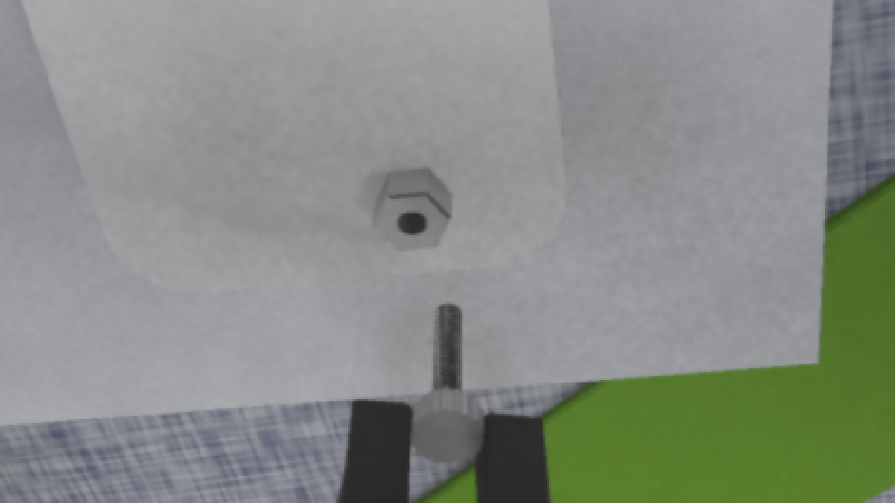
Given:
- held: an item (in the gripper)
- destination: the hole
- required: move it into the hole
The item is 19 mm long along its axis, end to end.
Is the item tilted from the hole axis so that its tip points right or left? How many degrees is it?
1 degree left
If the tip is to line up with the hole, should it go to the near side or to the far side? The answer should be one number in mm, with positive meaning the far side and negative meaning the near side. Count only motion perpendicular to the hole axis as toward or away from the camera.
-5.0
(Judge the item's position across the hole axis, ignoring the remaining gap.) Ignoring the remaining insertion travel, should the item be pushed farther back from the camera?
No.
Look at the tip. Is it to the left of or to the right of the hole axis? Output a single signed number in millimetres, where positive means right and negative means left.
4.5
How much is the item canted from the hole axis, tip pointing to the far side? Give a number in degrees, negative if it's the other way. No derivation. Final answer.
3
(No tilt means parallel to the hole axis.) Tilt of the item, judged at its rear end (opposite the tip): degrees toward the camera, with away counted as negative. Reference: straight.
3°
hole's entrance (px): (412, 223)
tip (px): (448, 313)
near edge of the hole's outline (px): (412, 211)
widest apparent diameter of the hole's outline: 30 px
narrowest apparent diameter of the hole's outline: 24 px
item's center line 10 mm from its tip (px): (447, 373)
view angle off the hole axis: 36 degrees
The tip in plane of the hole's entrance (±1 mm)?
no
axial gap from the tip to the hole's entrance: 9.4 mm
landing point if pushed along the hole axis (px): (449, 260)
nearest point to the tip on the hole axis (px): (408, 275)
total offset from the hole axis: 6.7 mm
